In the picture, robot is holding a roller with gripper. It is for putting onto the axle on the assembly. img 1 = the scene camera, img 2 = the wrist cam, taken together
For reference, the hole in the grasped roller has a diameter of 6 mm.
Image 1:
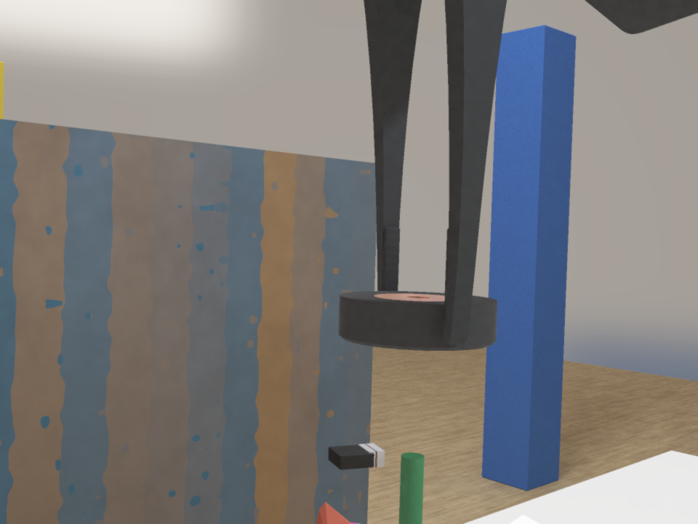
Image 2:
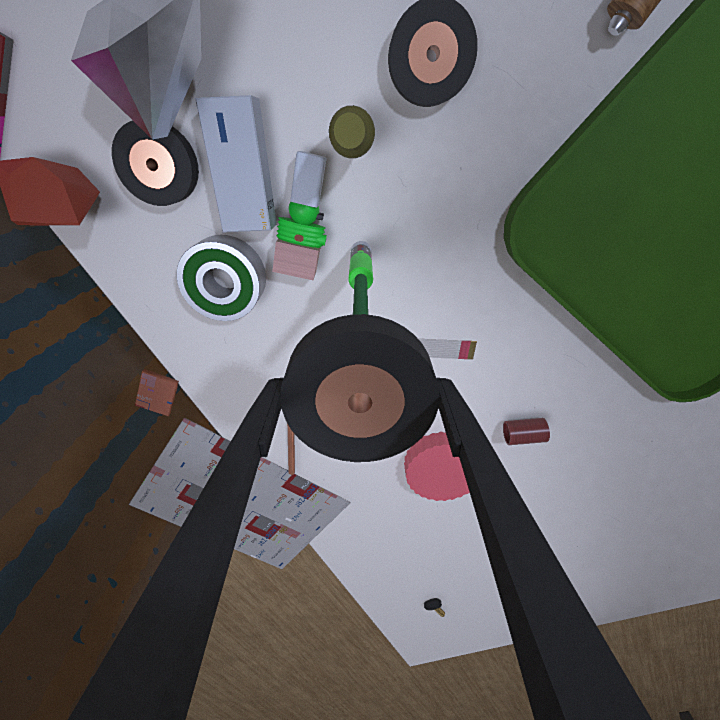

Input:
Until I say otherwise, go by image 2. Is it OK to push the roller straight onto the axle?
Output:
Yes. It's lined up and straight, so guide it straight on.
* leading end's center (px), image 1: (416, 339)
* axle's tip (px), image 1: (412, 455)
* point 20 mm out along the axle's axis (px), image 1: (415, 376)
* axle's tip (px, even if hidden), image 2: (360, 333)
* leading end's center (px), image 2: (359, 380)
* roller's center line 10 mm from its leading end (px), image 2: (359, 402)
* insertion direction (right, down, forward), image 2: [0.00, -0.49, 0.87]
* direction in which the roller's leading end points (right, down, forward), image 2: [0.00, -0.49, 0.87]
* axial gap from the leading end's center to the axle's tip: 29 mm
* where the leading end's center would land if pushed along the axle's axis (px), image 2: (360, 333)
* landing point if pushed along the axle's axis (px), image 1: (412, 455)
